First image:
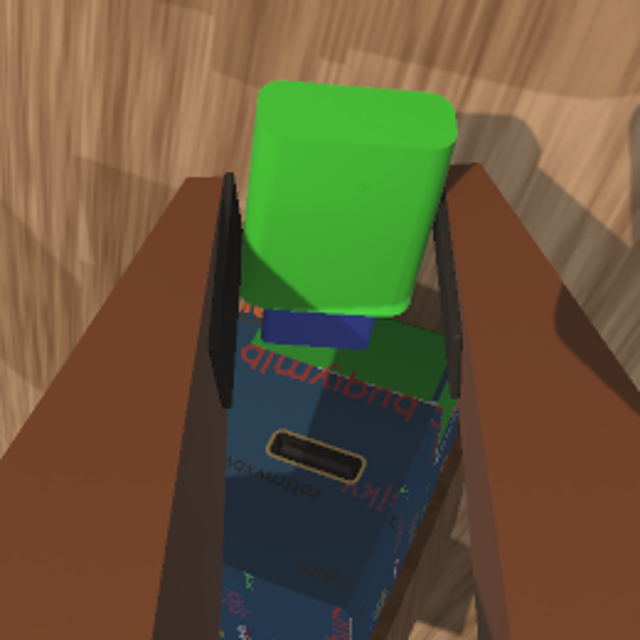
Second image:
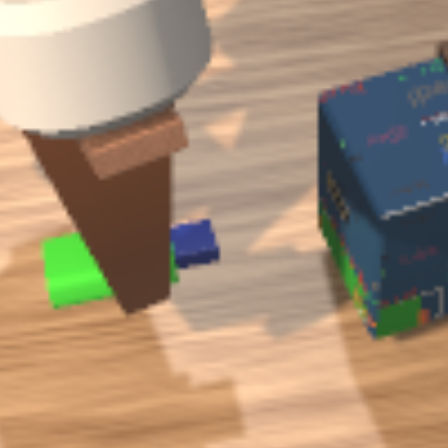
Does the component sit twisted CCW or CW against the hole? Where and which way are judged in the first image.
It sits twisted 23° CCW.
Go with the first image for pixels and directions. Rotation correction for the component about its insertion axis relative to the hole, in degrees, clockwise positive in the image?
+23
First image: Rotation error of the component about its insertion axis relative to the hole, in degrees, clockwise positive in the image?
-23
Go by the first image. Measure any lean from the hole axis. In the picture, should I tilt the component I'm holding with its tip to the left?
No
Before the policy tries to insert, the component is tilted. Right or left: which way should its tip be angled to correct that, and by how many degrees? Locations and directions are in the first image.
Right, 6 degrees
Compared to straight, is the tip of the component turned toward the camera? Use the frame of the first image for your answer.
No
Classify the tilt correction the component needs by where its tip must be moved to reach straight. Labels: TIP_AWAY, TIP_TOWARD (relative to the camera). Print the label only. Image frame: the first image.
TIP_TOWARD
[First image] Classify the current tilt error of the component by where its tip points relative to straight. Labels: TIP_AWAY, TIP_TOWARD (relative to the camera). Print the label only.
TIP_AWAY
